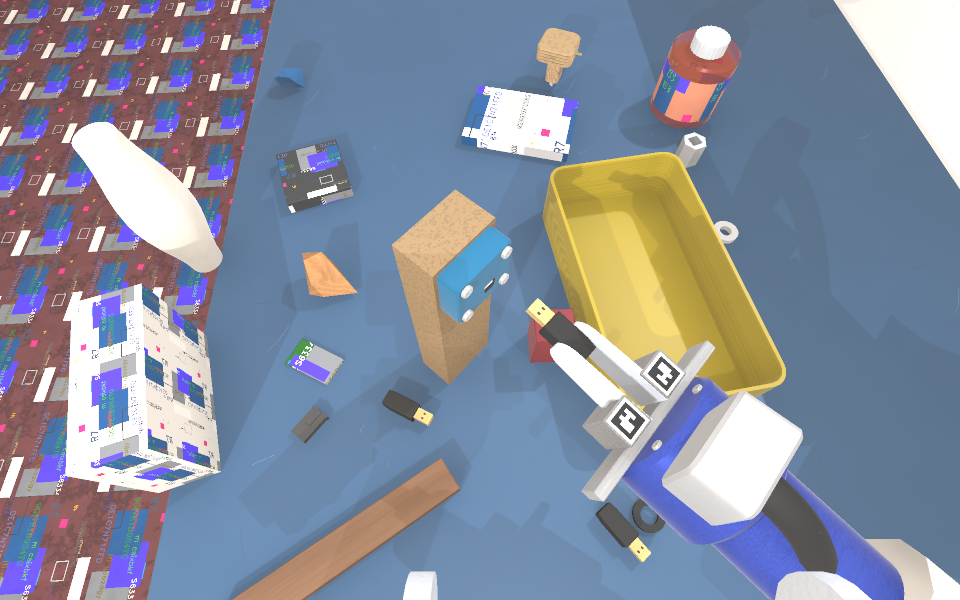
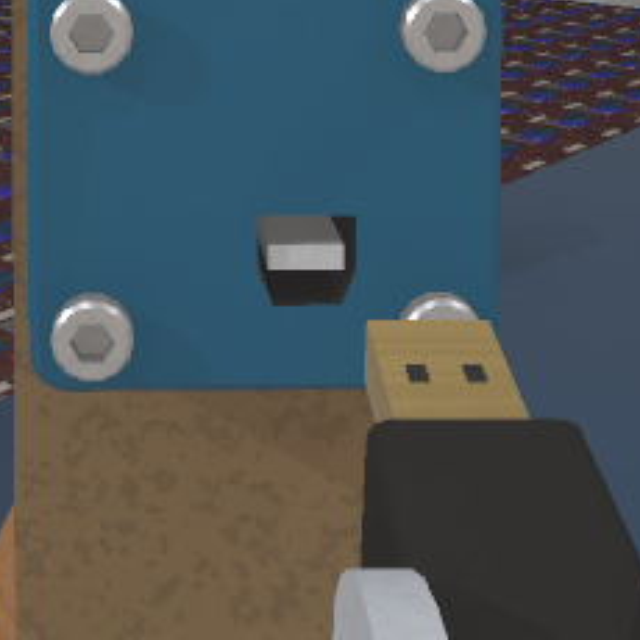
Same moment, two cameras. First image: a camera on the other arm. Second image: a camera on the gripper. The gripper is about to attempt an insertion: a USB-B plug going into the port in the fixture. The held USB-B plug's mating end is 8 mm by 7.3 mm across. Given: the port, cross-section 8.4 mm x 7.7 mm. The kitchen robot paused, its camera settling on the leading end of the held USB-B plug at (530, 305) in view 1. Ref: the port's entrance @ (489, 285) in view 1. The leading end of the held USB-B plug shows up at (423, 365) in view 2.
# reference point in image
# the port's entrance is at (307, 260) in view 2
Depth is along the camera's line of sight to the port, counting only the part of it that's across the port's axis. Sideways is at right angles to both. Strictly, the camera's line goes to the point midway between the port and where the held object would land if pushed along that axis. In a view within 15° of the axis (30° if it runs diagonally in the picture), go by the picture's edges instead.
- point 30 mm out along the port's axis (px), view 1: (535, 320)
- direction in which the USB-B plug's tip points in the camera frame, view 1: [-0.72, -0.68, 0.12]
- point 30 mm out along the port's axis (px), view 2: (373, 434)
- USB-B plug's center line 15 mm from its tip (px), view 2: (479, 538)
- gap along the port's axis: 23.5 mm
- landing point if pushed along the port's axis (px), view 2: (361, 244)
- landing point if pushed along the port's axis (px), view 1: (495, 278)
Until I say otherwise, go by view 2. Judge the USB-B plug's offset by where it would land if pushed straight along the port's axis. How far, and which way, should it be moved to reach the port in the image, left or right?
4.7 mm left
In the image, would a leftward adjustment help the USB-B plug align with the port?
Yes
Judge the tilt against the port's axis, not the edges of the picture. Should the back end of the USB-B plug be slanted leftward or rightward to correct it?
It should be slanted rightward.
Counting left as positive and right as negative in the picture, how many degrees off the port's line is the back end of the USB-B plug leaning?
6°
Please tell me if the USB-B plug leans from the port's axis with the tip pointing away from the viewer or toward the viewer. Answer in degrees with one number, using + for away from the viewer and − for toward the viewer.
-11
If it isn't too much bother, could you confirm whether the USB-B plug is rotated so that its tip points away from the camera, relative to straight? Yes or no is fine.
No
